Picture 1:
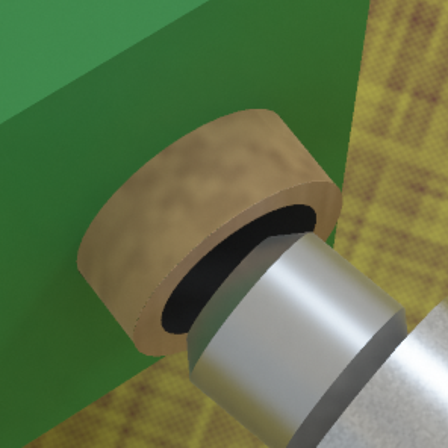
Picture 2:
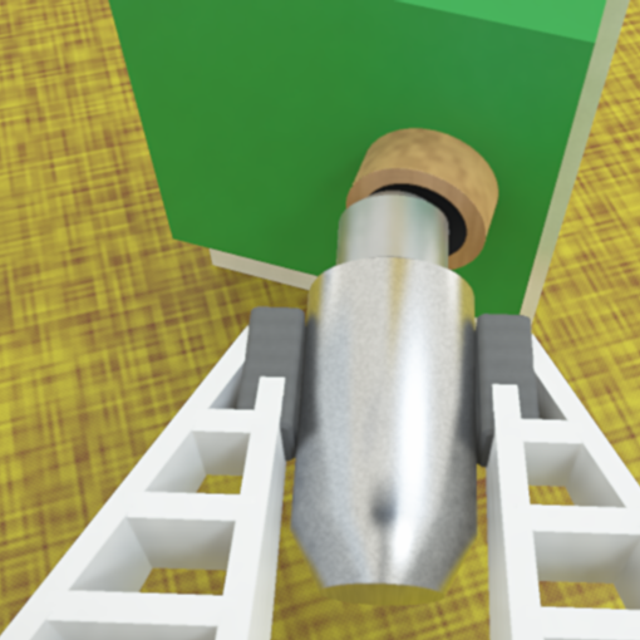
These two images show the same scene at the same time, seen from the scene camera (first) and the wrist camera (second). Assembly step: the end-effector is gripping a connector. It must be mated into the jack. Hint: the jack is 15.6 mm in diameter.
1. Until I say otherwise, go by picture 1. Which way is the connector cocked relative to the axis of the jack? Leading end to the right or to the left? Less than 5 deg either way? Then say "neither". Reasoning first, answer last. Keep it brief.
Leading end at (229,288)
10 mm back along its center line: (326,369)
If it were straight, that would be at (304,383)
The difference has a component of 26.5 px to the right
At about 12.75 px/mm, that's 26.5 / 12.75 = 2.1 mm
Its tail end leans asin(2.1 / 10) = 12° that way, so its leading end points to the left
=> left

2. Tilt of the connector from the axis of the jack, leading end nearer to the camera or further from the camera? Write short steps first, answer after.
If it were straight, the connector would be seen about 70° from end-on
It's seen about 82° from end-on
Its tail end leans 82 - 70 = 12° further from the camera, so its leading end points nearer to the camera
=> nearer

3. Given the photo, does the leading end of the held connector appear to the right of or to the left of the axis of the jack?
left

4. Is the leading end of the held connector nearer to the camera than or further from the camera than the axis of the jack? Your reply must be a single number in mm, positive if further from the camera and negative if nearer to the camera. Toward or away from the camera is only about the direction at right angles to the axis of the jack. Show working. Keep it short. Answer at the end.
Picture 1: leading end at (229,288), jack at (239,269)
Picture 2: leading end at (393,214), jack at (414,222)
Let g be the gap along the axis, d the offset away from picture 1's camera, and s the offset to the right in picture 1
s ≈ -1.5 mm
In picture 1 it looks 0.7 mm out along the axis: 0.94 g + 0.34 d = 0.7
In picture 2 it looks -3.2 mm across the axis (right is positive): 0.47 d + 0.88 s = -3.2
Solving: g = 2.2 mm, d = -4.0 mm
=> -4.0

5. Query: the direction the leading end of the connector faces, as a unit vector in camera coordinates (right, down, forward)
[-0.76, -0.62, 0.20]

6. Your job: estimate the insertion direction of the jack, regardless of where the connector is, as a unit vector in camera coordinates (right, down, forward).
[-0.58, -0.70, 0.41]

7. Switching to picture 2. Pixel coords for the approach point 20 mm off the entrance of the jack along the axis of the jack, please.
(374,331)

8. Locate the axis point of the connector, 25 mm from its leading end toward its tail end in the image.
(388,376)

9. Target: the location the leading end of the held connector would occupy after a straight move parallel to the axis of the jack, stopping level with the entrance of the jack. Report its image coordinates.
(398,202)

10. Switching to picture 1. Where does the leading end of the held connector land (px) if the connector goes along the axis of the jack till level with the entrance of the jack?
(213,268)
